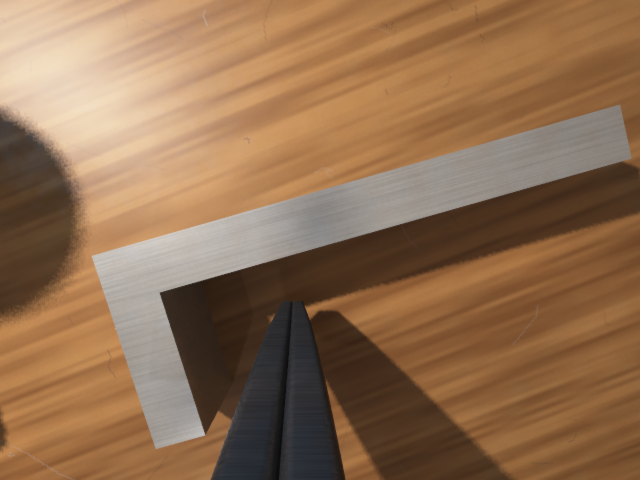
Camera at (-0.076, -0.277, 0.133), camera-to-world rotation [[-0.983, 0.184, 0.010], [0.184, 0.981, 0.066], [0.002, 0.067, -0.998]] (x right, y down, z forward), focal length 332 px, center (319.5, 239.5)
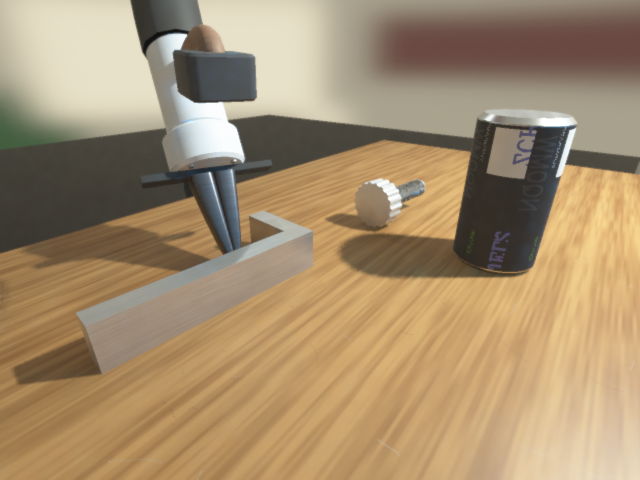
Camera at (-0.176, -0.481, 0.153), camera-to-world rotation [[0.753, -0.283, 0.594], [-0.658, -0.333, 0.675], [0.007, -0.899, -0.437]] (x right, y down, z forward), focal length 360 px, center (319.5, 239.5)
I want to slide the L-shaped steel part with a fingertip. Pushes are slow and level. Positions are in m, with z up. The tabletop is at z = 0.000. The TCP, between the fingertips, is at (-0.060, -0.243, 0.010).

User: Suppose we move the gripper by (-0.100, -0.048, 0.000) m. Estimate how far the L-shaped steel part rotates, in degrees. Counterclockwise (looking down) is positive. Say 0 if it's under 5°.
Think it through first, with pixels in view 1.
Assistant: The push goes from (293, 312) to (536, 135).
In view 1, it goes mostly right.
The center of mass is at (313, 241).
The push's line passes below the center of mass.
Pushing right, below the center of mass, turns it counterclockwise.
Answer: 9

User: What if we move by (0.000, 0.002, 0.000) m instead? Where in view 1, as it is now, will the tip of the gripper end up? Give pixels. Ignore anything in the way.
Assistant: (294, 317)

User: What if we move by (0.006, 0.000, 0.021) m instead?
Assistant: (268, 335)

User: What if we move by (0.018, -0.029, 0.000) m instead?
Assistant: (230, 245)
